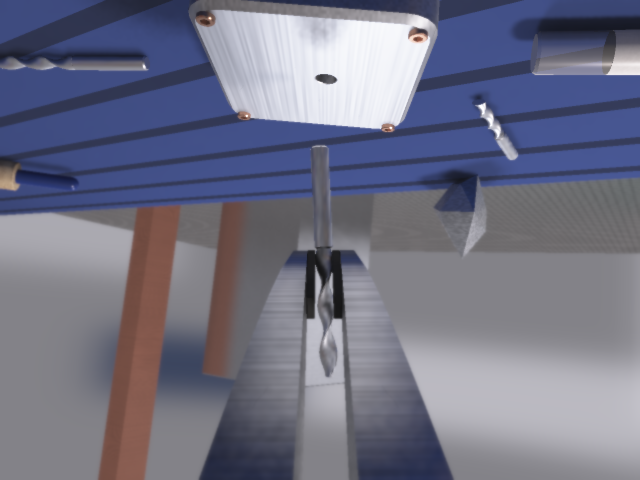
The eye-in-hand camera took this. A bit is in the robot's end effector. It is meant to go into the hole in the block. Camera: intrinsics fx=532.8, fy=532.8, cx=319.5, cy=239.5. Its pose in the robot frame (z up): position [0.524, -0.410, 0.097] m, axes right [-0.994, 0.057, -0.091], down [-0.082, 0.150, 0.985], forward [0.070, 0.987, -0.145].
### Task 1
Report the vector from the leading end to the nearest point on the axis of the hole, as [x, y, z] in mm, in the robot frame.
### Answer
[-0.1, 0.1, 0.0]
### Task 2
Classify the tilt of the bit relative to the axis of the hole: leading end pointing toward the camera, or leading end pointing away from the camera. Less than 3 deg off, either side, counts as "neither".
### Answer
Toward
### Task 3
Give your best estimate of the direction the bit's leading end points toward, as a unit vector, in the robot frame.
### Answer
[0.13, -0.11, -0.99]
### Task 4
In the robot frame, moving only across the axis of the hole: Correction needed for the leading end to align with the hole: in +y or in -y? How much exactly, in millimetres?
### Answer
+y, 0.1 mm
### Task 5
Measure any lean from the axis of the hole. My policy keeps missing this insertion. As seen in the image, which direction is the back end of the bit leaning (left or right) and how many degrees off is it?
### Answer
Right, 8 degrees
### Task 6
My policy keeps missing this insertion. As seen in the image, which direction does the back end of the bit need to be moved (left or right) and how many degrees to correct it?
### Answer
Left, 8 degrees
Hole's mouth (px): [325, 79]
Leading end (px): [319, 146]
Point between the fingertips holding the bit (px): [323, 260]
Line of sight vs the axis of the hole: 65 deg
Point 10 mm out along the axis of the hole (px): [322, 109]
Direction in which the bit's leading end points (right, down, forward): [-0.04, -1.00, 0.05]
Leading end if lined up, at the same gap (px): [319, 147]
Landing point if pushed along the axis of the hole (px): [325, 79]
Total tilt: 10 deg
